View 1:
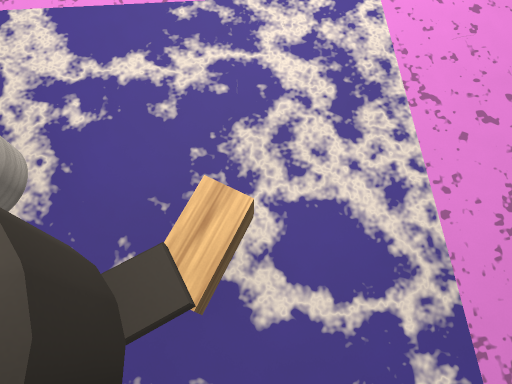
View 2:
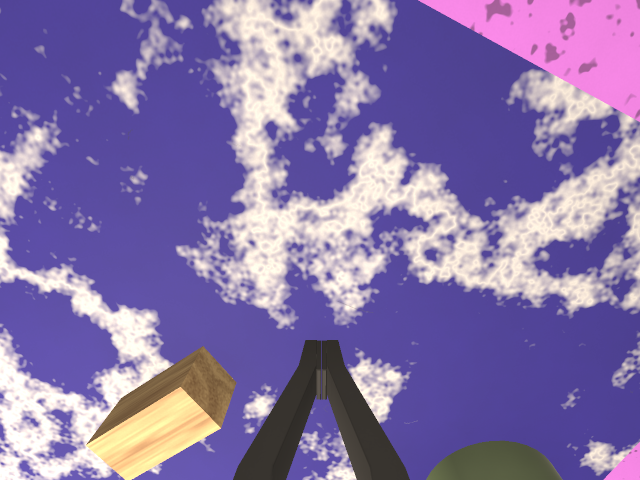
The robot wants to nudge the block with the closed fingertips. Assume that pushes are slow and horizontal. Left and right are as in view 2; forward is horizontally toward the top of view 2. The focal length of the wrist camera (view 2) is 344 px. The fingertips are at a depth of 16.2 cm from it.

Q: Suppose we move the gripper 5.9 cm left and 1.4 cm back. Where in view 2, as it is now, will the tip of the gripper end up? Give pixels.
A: (199, 377)

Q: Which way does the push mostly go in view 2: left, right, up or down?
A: left

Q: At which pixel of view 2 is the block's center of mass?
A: (166, 411)

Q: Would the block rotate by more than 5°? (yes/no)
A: yes

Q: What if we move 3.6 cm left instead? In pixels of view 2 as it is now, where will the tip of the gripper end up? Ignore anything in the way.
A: (246, 354)
